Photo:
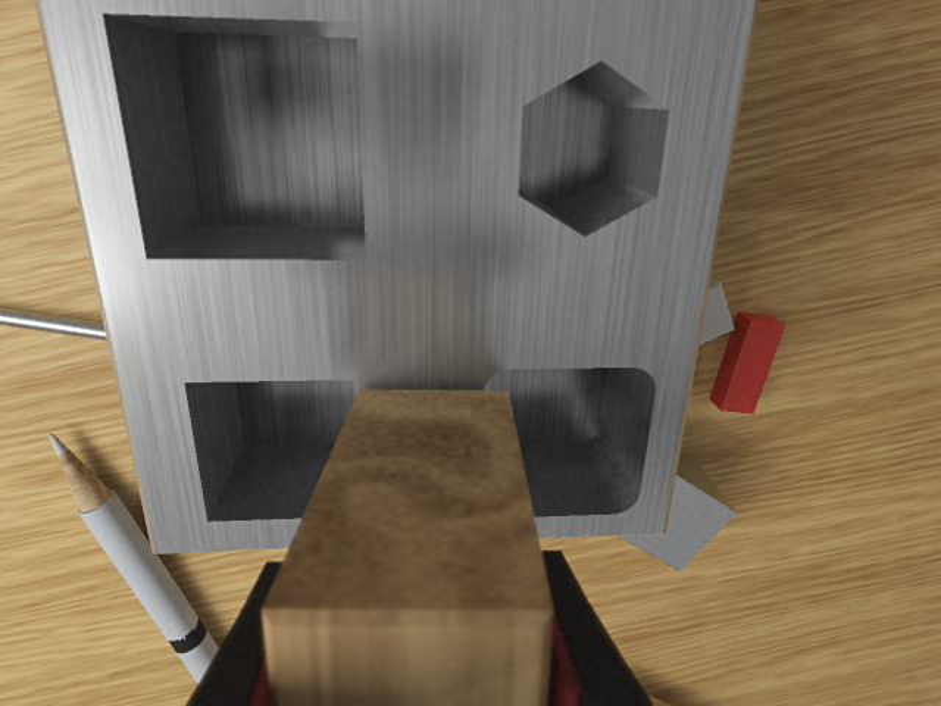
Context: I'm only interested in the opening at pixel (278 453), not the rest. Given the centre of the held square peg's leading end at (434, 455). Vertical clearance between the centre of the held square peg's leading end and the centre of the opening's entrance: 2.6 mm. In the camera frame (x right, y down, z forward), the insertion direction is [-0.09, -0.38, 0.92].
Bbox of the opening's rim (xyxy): [184, 379, 362, 521]
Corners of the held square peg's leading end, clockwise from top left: (365, 392), (502, 394), (498, 514), (369, 512)
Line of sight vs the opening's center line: 33°
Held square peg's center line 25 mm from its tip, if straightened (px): (438, 524)
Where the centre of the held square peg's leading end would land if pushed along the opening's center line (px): (433, 449)

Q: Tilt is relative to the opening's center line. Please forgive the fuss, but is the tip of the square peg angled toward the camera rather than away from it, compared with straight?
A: No

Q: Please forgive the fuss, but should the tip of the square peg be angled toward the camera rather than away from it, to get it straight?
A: Yes

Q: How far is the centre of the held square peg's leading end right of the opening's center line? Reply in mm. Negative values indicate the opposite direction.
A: +34.6

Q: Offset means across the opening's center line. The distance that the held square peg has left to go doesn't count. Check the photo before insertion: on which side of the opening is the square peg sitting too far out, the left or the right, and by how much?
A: The right, 34.6 mm

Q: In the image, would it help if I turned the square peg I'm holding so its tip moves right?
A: No

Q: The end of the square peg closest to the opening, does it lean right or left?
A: It leans right.
